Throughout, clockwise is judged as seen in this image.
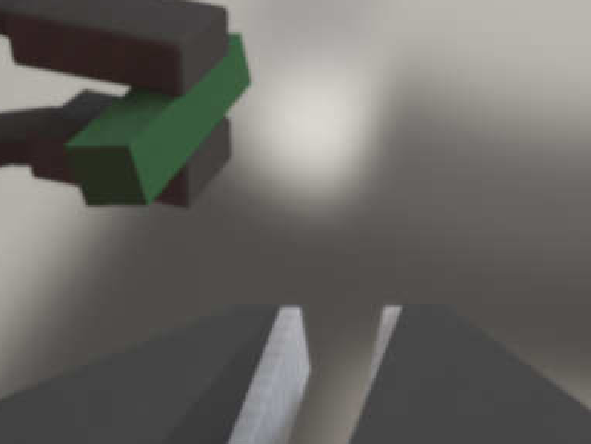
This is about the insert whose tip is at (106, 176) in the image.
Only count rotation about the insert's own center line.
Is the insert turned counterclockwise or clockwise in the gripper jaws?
Counterclockwise

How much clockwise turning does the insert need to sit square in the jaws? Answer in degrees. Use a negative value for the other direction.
+12
